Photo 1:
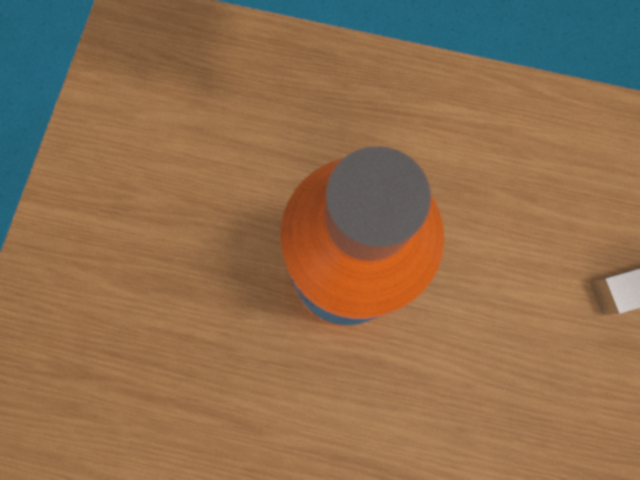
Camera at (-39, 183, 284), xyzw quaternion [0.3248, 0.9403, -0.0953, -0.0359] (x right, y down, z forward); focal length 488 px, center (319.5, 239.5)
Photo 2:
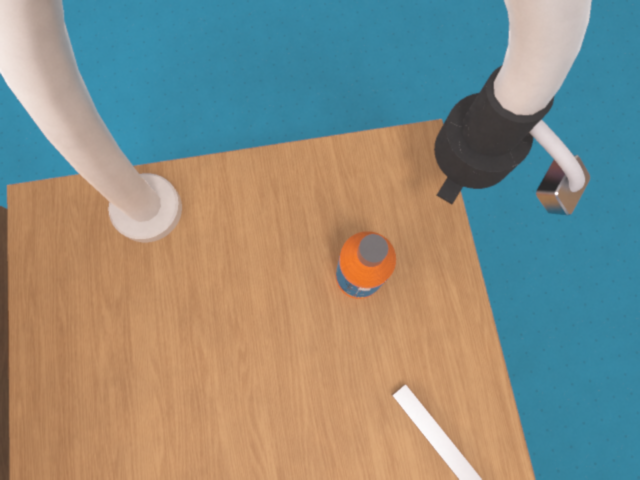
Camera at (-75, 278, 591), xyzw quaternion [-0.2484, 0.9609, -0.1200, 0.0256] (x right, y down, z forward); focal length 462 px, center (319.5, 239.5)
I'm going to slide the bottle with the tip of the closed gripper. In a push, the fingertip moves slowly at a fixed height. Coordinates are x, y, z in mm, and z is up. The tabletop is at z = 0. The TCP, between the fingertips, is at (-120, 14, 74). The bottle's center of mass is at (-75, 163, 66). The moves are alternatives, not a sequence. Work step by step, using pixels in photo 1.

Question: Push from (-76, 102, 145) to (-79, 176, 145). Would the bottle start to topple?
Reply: Center of mass: (353, 255)
Path: (250, 61) to (410, 236)
The push is 145 mm up, and the edge of the base is 30 mm past the center of mass.
Tipping takes table friction over about 0.2, and most tables have more.
Answer: Yes.

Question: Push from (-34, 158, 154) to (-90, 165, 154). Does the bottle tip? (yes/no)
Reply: Center of mass: (353, 255)
Path: (243, 277) to (422, 174)
The push is 154 mm up, and the edge of the base is 30 mm past the center of mass.
Tipping takes table friction over about 0.2, and most tables have more.
Answer: yes
